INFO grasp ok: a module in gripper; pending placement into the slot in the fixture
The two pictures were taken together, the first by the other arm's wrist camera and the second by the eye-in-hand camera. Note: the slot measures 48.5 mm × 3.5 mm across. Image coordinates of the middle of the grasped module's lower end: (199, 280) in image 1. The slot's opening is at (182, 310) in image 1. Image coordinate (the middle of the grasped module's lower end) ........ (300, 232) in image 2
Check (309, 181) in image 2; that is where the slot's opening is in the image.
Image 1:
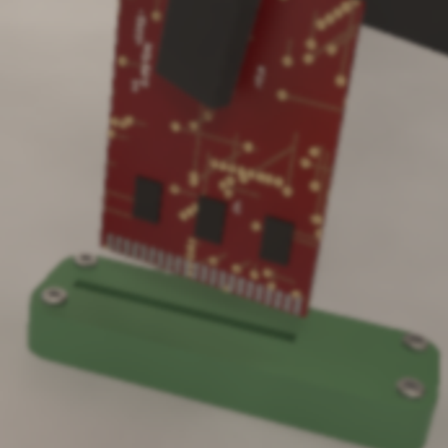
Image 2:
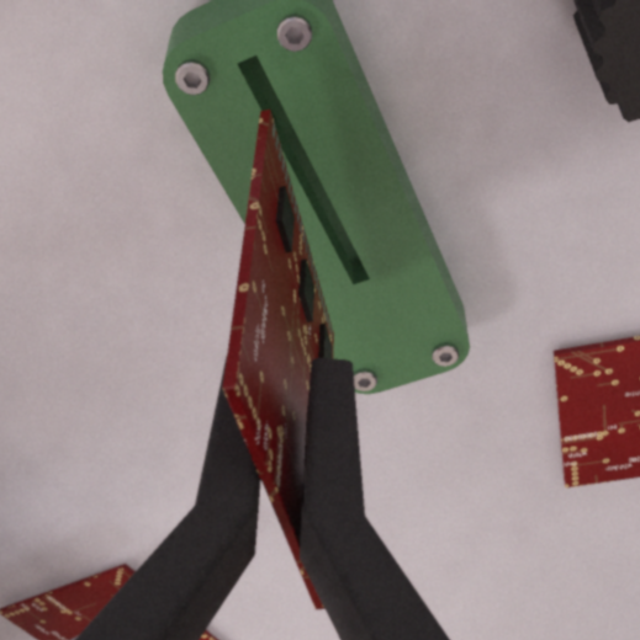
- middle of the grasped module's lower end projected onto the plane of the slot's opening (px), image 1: (193, 320)
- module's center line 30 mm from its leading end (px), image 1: (216, 142)
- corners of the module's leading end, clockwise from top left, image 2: (261, 112), (271, 111), (333, 330), (325, 332)
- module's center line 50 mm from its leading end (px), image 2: (285, 447)
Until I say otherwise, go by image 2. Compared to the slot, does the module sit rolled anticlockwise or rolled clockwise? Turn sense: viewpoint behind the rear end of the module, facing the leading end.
clockwise
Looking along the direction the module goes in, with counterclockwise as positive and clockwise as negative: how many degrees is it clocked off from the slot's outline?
-11°
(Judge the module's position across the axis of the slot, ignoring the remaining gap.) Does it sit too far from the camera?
Yes.
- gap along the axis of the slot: 9 mm
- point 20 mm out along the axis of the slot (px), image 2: (308, 250)
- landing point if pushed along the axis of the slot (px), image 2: (301, 201)
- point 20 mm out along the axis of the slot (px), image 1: (194, 223)
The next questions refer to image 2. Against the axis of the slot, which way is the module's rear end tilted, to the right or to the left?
left
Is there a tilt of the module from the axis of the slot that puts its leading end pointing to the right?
yes
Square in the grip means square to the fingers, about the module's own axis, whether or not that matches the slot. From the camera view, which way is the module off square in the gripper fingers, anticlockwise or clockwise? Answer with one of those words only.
anticlockwise
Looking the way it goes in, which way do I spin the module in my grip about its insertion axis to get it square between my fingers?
Clockwise
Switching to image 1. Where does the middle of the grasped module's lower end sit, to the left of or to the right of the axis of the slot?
right
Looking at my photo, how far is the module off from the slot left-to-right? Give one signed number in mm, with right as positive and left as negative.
+2 mm
